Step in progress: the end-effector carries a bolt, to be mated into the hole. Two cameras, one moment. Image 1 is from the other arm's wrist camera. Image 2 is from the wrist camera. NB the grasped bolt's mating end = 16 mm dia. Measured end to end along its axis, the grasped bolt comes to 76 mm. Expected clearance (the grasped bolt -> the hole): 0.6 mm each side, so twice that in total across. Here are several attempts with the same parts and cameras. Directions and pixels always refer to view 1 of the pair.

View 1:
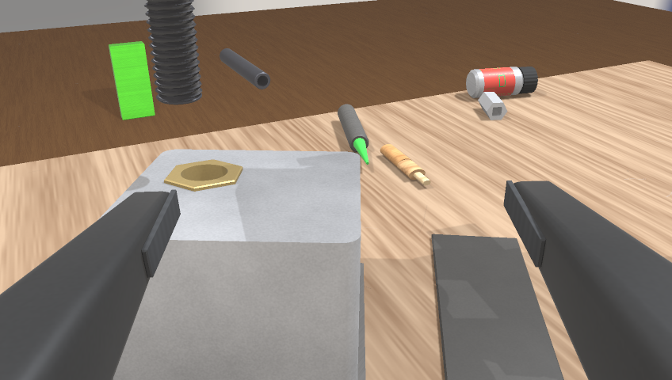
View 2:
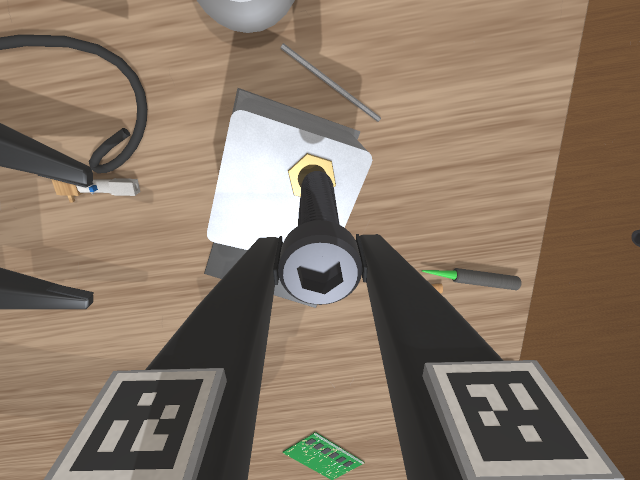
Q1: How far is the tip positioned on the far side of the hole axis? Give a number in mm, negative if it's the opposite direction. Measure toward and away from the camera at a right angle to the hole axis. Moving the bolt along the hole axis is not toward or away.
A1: 0
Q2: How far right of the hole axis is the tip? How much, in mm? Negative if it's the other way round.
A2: -6
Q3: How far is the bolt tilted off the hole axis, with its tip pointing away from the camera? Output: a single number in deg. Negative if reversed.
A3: 5
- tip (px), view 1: [179, 97]
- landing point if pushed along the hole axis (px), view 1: [187, 174]
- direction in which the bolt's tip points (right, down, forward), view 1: [-0.02, 0.88, 0.47]

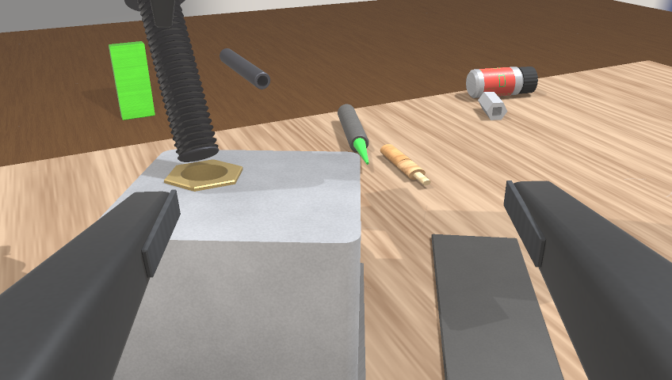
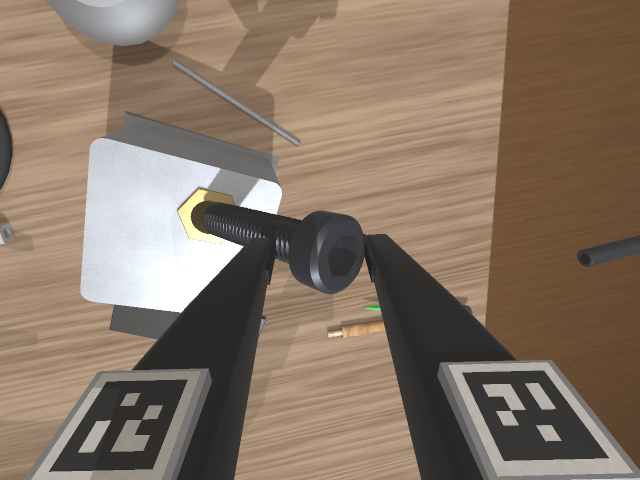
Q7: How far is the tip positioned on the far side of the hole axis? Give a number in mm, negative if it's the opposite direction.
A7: 4
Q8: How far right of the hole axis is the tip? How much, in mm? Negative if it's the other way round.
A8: -1
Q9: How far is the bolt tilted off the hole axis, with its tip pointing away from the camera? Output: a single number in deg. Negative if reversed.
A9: -33
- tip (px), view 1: [199, 155]
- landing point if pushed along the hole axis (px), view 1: [200, 168]
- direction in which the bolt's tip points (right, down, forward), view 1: [0.28, 0.95, -0.12]

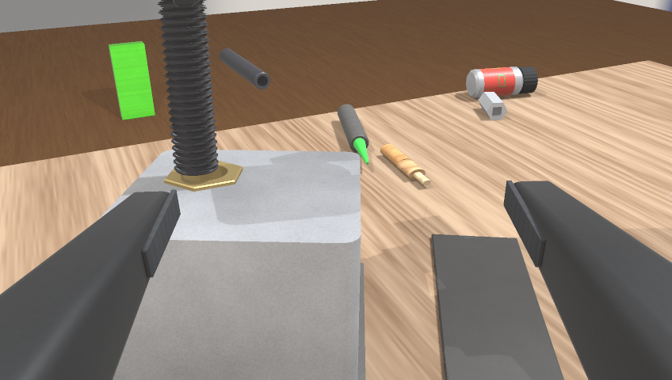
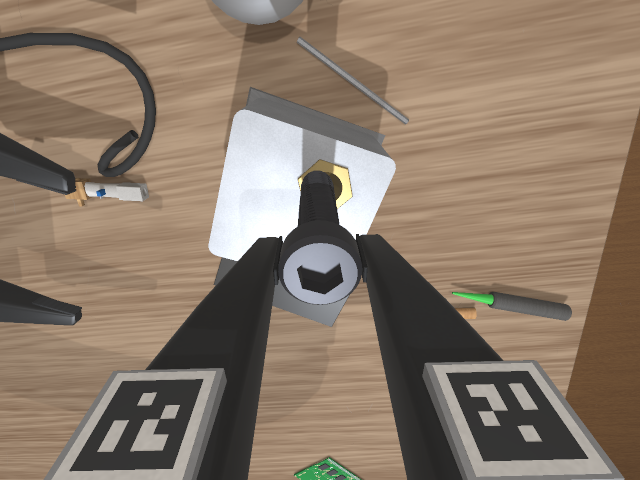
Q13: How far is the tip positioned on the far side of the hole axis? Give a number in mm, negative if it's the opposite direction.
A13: -4
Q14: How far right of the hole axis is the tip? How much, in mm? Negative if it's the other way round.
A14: -3
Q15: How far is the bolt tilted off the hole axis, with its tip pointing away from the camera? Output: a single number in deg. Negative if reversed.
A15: 0
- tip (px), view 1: [196, 168]
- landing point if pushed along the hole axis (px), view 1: [197, 177]
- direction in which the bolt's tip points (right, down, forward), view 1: [-0.01, 0.92, 0.38]
